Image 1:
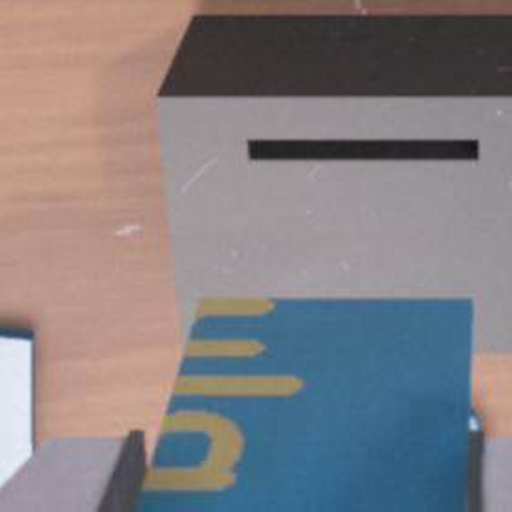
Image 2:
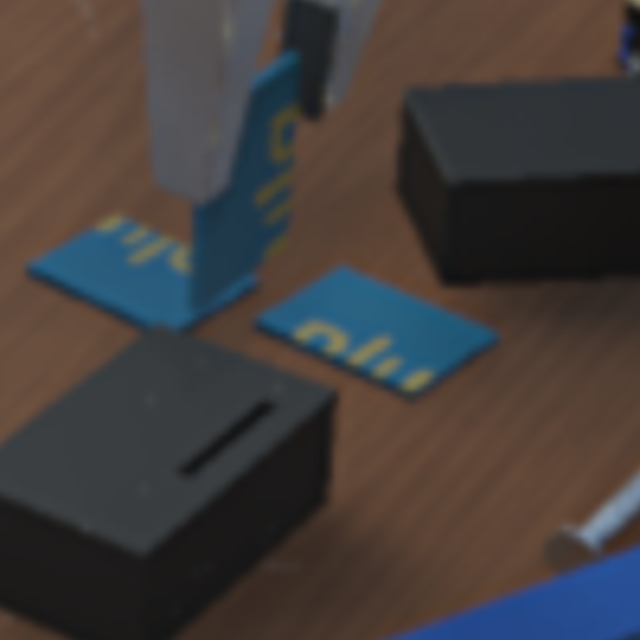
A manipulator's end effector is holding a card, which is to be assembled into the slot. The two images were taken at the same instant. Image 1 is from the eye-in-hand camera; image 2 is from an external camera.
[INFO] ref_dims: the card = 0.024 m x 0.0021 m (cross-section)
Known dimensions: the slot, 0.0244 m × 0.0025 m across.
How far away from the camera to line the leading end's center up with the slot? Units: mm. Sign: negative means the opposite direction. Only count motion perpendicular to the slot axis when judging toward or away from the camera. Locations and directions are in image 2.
0.0
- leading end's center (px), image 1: (337, 306)
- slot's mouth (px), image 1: (363, 150)
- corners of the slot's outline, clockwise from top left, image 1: (247, 139), (478, 139), (479, 160), (248, 160)
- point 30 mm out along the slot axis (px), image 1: (335, 318)
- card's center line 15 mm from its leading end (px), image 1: (319, 417)
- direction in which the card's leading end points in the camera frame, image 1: [0.00, -0.41, 0.91]
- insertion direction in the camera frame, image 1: [0.00, -0.41, 0.91]
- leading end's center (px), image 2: (238, 277)
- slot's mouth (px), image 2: (227, 438)
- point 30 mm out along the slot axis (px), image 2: (238, 267)
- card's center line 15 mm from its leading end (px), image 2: (243, 188)
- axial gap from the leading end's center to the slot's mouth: 28.3 mm
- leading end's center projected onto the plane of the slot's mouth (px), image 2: (227, 438)
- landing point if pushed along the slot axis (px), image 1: (363, 150)

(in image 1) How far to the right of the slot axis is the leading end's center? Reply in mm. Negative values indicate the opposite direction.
0.0
